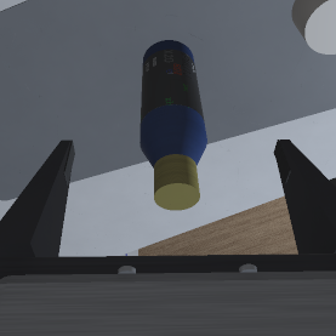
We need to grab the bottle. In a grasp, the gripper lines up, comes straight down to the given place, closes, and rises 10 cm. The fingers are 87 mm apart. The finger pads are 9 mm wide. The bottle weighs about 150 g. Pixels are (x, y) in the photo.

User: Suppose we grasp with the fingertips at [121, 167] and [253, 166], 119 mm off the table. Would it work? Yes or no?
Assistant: Yes
